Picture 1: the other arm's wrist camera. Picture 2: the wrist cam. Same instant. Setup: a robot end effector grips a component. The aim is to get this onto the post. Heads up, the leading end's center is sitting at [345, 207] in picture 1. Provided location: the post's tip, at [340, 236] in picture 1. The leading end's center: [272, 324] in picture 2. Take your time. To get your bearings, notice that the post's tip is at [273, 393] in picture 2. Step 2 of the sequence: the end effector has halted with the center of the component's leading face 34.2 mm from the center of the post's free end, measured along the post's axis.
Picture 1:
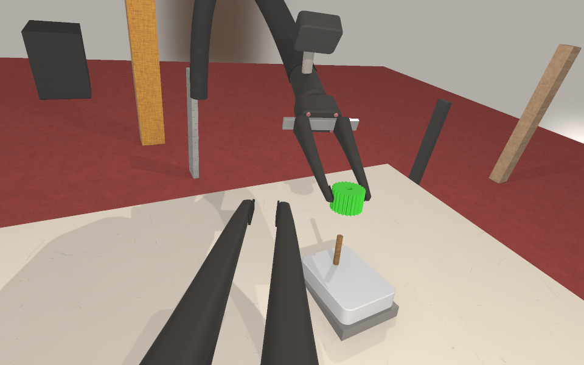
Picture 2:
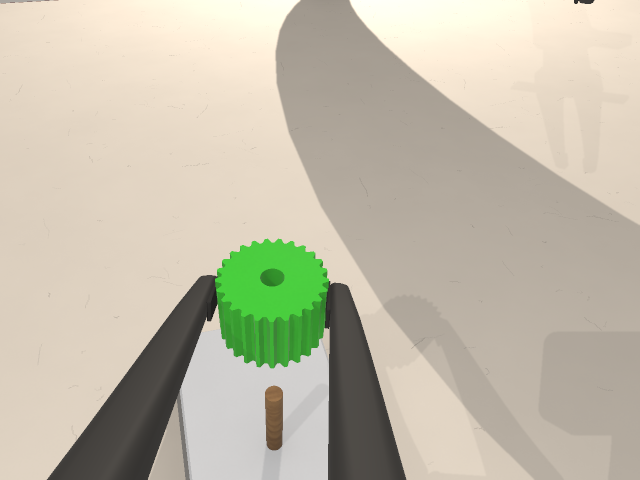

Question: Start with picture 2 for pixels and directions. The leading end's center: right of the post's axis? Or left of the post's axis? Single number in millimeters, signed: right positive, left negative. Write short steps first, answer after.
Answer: Leading end at [272, 324], post at [273, 393]
Gap along the axis ≈ 34.2 mm
Pushed straight on, it lands at [273, 386]
Its miss has a component of 0.2 px left
Scale that way ≈ 2.94 px/mm
Offset = 0.2 / 2.94 = 0.1 mm
Answer: -0.1
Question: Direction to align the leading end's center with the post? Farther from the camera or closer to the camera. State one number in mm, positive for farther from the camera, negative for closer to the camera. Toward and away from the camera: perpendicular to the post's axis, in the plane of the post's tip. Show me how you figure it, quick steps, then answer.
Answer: Picture 2: leading end at [272, 324], post at [273, 393]
Picture 1: leading end at [345, 207], post at [340, 236]
Let g be the gap along the axis, d the offset away from picture 2's camera, and s the offset to the right in picture 2
s ≈ -0.1 mm
In picture 2 it looks 20.2 mm out along the axis: 0.53 g + 0.85 d = 20.2
In picture 1 it looks 27.6 mm out along the axis: 0.84 g - 0.47 d - 0.27 s = 27.6
Solving: g = 34.2 mm, d = 2.4 mm
Answer: -2.4
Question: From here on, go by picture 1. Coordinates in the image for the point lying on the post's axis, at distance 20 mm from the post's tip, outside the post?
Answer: [342, 219]
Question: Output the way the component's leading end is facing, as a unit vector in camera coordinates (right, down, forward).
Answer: [-0.07, 0.91, 0.41]
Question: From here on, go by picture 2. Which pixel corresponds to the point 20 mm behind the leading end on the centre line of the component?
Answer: [272, 279]
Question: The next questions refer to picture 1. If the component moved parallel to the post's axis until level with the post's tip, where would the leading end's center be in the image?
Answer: [341, 237]
